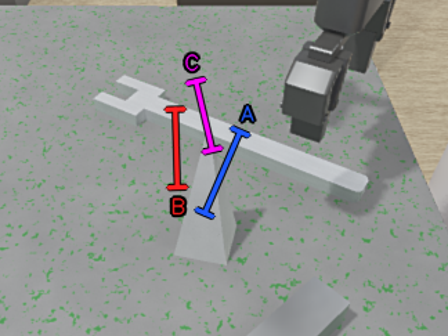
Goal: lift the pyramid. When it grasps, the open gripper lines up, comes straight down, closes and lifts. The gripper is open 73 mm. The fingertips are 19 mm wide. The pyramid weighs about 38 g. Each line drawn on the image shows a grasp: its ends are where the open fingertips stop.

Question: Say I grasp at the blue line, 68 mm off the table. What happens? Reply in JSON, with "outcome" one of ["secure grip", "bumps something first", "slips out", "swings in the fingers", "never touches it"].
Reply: {"outcome": "secure grip"}
